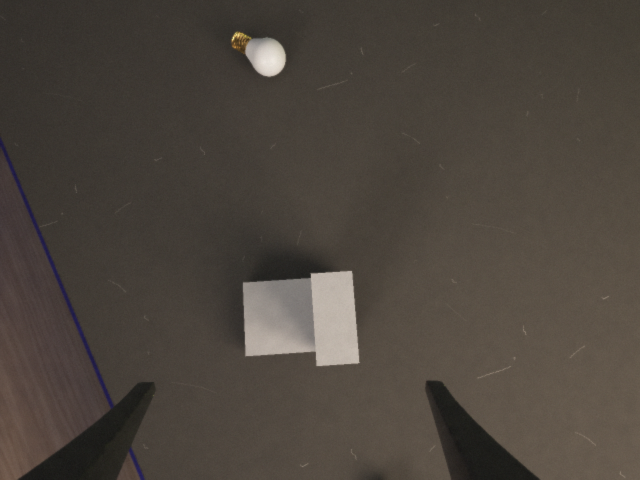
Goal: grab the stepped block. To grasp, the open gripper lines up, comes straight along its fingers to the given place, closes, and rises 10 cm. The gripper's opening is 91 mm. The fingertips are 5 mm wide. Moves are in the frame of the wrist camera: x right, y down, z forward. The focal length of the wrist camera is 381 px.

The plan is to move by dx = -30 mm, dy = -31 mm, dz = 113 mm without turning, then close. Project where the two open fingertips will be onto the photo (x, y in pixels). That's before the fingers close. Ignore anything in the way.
(184, 268) and (328, 268)

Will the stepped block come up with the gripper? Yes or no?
No
